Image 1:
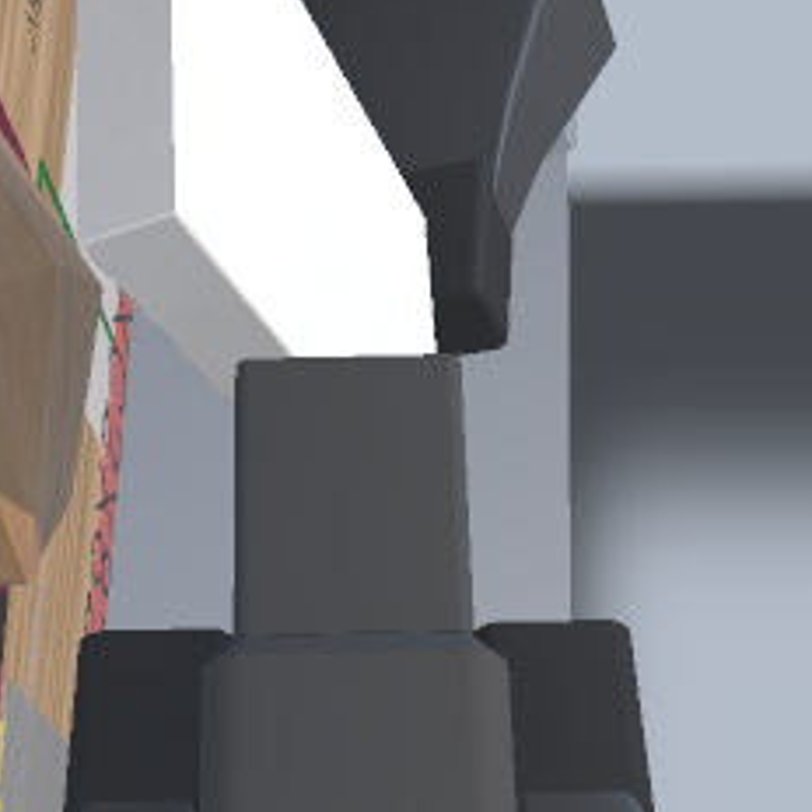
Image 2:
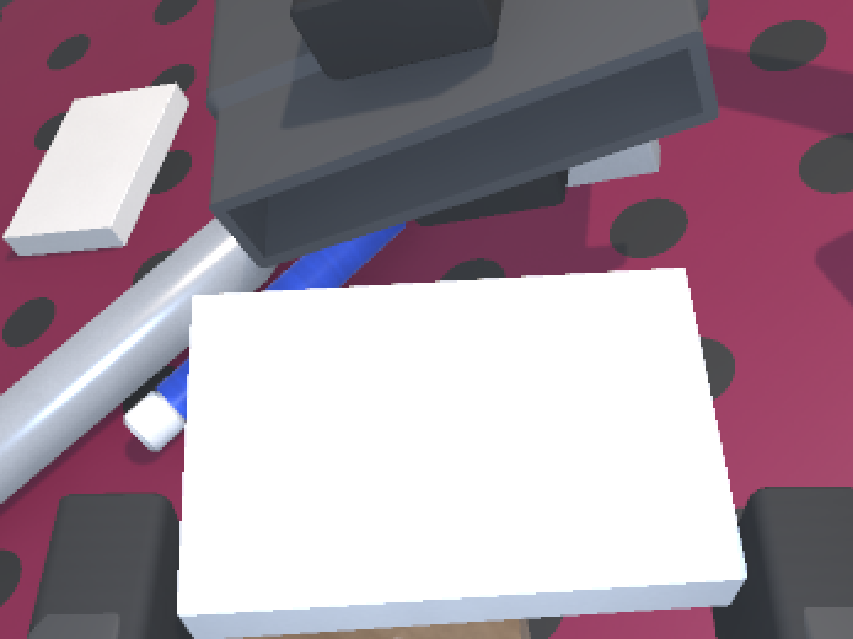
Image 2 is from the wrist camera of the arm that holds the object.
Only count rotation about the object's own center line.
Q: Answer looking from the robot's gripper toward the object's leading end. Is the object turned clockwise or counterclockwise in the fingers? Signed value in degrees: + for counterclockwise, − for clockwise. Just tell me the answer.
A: 0

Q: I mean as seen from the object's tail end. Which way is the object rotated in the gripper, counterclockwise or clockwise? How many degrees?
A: 0°

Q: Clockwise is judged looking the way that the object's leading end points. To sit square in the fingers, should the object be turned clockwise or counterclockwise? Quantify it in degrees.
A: 0°
